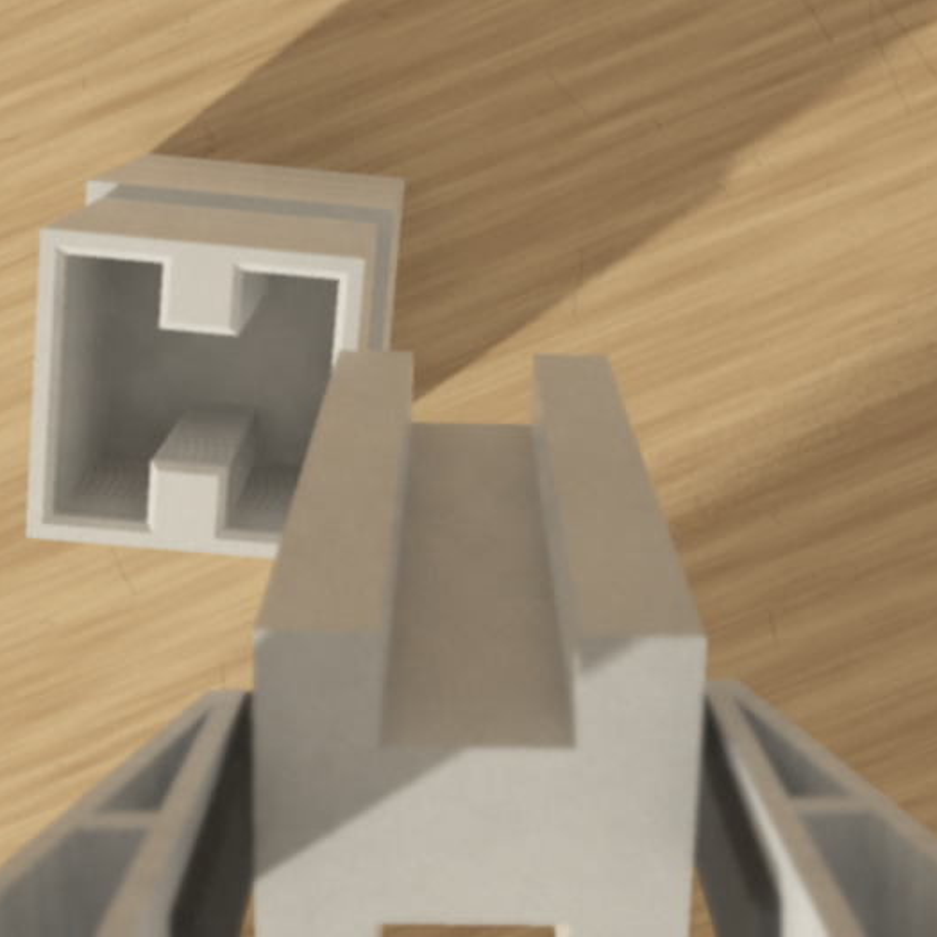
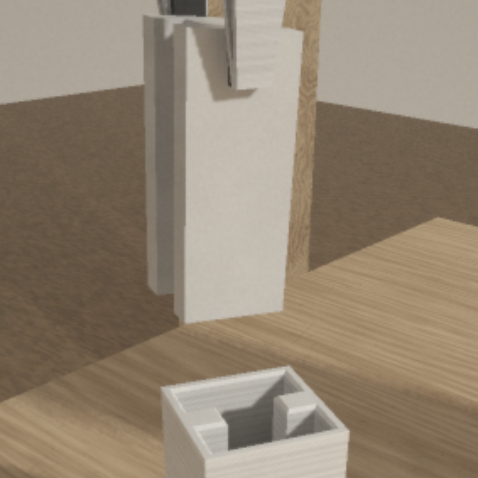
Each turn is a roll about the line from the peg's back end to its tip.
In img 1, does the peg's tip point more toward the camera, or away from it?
away

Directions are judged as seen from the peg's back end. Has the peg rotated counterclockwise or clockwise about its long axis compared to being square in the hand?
clockwise

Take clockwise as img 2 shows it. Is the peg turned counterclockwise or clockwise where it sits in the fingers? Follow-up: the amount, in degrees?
2° clockwise

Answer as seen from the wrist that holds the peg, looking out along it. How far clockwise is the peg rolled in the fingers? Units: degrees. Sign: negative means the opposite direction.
2
